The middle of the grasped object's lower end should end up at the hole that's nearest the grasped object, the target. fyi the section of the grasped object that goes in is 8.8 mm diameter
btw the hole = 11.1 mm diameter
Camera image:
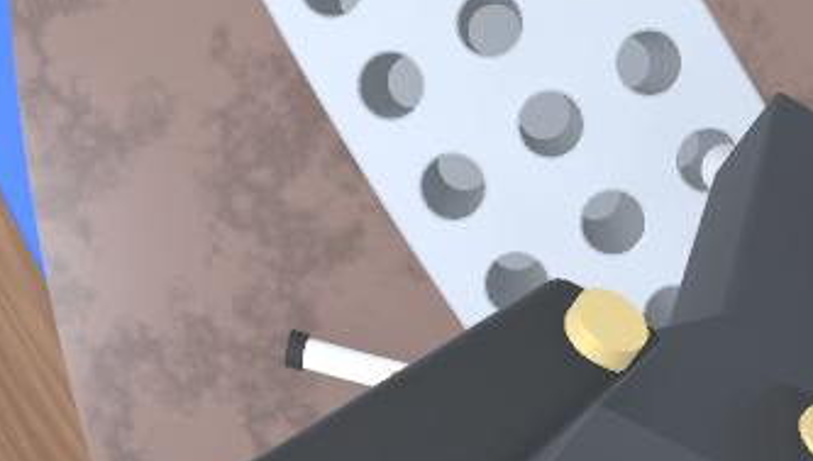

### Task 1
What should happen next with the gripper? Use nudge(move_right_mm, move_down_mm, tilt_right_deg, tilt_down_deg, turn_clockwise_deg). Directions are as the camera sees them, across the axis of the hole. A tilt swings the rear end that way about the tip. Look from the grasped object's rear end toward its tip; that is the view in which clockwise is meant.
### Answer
nudge(-0.7, -0.4, 1, 1, 0)
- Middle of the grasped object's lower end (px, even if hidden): (726, 169)
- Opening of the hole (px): (710, 161)
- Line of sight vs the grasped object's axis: 12 deg
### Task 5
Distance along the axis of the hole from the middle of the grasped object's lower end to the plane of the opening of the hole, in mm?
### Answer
Unclear when looking along the axis: about 0 to 14 mm. A side view would help.
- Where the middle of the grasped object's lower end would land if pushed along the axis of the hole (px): (714, 163)
